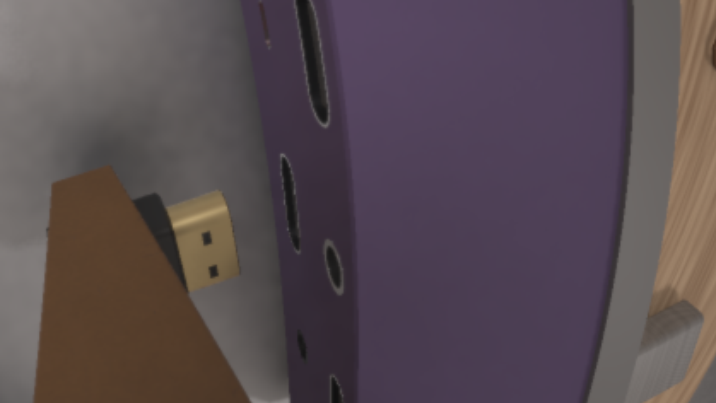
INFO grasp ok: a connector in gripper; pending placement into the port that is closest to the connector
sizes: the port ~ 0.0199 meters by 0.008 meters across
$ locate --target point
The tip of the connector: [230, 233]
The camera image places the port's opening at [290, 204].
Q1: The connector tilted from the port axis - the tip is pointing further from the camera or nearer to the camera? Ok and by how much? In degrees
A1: 0 deg
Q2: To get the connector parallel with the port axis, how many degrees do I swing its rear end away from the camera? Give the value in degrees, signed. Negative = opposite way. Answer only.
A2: 0
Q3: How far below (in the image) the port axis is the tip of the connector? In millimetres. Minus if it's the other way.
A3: 2.2
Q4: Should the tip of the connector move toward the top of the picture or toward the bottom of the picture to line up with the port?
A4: Up
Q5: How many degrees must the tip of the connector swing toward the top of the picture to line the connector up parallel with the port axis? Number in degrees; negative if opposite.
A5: -4
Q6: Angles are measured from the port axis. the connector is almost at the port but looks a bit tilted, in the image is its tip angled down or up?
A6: its tip is angled up.
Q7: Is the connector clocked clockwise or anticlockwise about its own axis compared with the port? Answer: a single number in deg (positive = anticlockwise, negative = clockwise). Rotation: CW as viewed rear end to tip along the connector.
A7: -12
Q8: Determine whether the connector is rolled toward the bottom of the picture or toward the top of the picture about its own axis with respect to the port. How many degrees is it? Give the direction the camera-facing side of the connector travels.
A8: Down, 12 deg
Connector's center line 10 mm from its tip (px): [178, 251]
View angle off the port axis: 77 deg
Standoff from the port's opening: 13.3 mm
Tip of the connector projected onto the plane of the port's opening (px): [298, 214]
